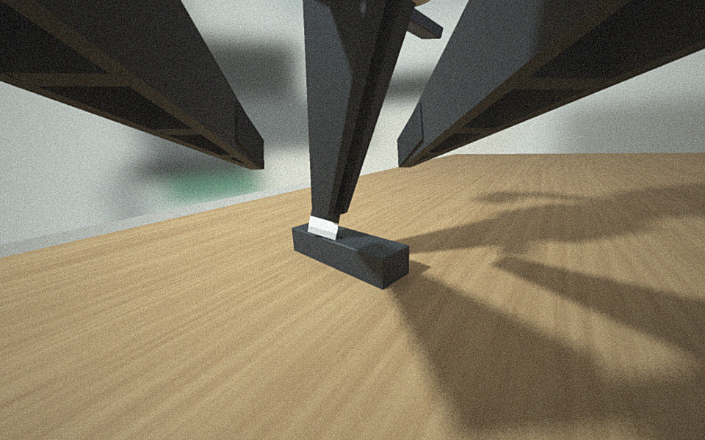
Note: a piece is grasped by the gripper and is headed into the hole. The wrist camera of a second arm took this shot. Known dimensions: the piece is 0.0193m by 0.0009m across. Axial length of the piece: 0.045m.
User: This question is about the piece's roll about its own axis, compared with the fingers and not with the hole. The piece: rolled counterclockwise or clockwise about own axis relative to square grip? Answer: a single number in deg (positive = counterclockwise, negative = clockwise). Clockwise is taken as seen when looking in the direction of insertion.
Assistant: +20
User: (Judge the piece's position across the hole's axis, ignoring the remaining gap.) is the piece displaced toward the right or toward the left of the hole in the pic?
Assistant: toward the left
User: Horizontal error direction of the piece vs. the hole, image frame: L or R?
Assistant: L
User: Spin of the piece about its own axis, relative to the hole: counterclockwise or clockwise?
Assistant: counterclockwise
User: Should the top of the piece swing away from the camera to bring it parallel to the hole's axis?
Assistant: no
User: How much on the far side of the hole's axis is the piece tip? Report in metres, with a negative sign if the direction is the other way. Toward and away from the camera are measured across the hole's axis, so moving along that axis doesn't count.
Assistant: -0.0057
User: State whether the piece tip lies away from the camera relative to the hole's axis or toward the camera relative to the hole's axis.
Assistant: toward
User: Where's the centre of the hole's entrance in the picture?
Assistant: (332, 234)
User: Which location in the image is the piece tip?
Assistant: (321, 235)
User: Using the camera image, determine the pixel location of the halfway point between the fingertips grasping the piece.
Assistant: (329, 211)
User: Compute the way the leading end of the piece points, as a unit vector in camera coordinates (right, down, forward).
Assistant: [-0.19, 0.96, 0.19]
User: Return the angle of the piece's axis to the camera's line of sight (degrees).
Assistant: 75
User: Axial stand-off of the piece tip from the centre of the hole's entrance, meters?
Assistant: 0.0018 m
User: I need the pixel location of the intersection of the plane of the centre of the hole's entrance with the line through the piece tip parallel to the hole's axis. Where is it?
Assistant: (321, 238)
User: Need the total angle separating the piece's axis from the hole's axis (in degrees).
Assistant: 14
